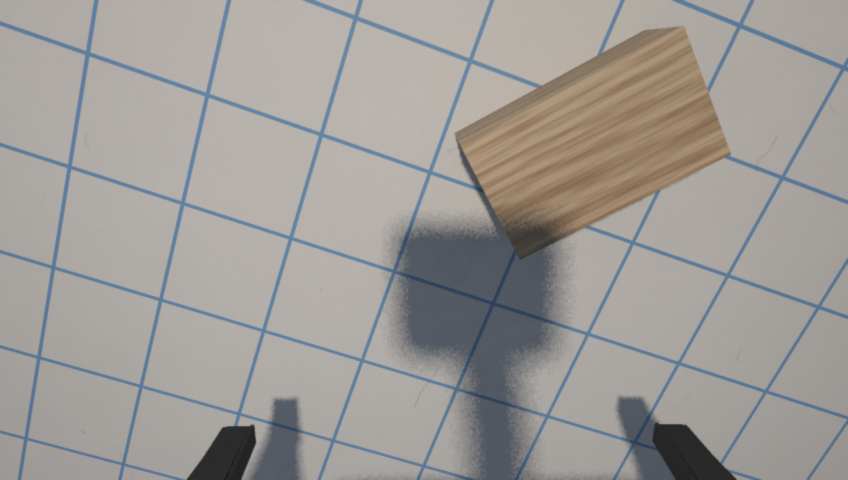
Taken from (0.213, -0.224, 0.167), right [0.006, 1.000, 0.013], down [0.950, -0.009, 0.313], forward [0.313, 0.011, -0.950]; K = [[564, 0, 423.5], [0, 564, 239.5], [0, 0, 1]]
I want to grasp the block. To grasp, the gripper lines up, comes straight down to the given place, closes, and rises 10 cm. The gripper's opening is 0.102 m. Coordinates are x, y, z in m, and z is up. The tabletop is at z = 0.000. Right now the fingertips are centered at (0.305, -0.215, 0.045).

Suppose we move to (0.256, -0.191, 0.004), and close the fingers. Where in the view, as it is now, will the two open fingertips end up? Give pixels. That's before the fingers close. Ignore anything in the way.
(356, 205) and (696, 205)

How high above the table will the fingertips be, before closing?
0.004 m

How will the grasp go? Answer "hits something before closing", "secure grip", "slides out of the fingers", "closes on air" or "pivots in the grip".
slides out of the fingers
